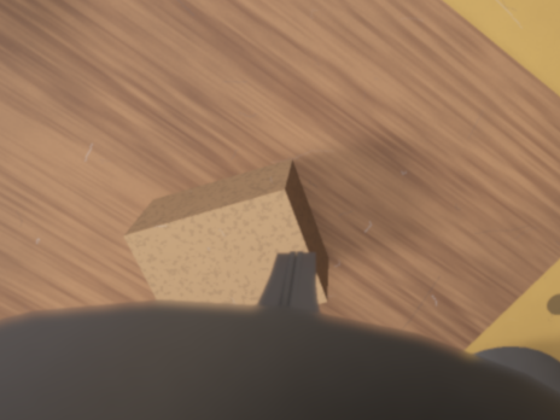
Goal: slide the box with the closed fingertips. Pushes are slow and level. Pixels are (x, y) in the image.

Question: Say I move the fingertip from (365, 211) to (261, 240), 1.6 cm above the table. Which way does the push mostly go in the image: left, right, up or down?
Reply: left

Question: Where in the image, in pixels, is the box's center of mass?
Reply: (236, 248)

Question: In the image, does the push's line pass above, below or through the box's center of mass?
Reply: Through it

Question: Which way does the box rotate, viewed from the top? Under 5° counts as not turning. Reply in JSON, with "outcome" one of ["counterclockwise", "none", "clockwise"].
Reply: {"outcome": "none"}
